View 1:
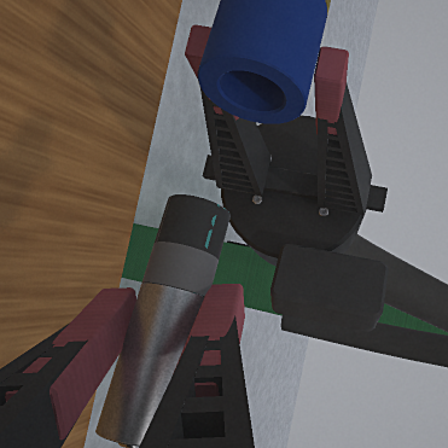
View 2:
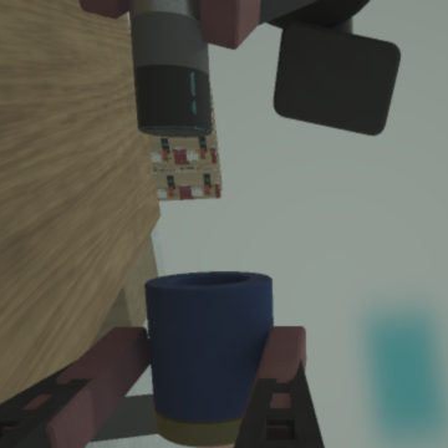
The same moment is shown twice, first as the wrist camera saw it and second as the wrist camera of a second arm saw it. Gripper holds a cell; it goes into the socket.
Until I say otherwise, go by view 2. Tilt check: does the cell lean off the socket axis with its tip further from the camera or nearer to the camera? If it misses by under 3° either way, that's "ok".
ok
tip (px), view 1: (200,206)
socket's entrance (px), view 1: (251,93)
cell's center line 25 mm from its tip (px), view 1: (168,314)
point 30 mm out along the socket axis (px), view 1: (220,208)
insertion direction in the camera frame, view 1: [0.20, -0.94, 0.28]
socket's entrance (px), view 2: (210,279)
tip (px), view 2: (176,133)
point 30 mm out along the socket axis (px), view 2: (202,134)
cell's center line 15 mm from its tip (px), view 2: (171,53)
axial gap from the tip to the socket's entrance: 30 mm
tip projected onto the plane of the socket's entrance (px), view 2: (185,280)
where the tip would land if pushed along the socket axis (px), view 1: (232,94)
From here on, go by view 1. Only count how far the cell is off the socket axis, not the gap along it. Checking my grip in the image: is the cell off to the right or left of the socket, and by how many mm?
Left, 4 mm
